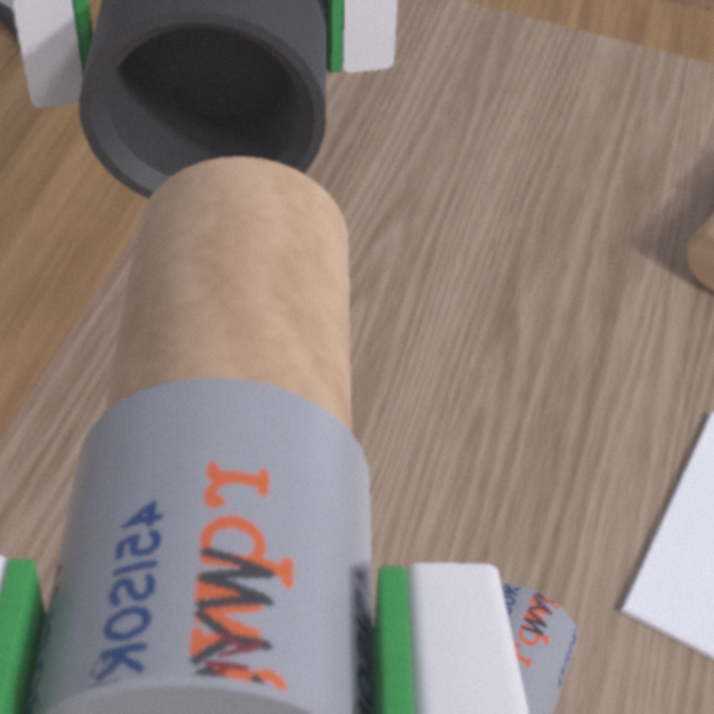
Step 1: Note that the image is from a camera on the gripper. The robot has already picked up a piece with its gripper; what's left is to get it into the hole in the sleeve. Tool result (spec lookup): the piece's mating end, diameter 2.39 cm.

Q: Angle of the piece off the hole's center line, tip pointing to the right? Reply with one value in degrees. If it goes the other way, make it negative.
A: 1
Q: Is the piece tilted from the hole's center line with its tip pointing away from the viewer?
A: yes
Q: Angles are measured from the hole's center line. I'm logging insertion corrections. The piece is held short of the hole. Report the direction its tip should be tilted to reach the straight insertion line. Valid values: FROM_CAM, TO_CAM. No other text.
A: TO_CAM
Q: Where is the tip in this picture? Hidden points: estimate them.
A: (243,232)
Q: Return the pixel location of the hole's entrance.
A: (202,118)
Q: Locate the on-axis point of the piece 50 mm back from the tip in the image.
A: (213,600)
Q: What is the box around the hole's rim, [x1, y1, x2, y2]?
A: [106, 37, 298, 192]
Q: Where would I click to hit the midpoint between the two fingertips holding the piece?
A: (210,623)
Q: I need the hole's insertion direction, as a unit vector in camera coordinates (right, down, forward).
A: [0.01, -0.69, 0.73]
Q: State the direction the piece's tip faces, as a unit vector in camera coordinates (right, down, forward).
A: [0.02, -0.65, 0.76]
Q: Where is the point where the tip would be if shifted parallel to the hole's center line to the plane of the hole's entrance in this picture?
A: (251,119)
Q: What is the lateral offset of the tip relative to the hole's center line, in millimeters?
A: 6 mm
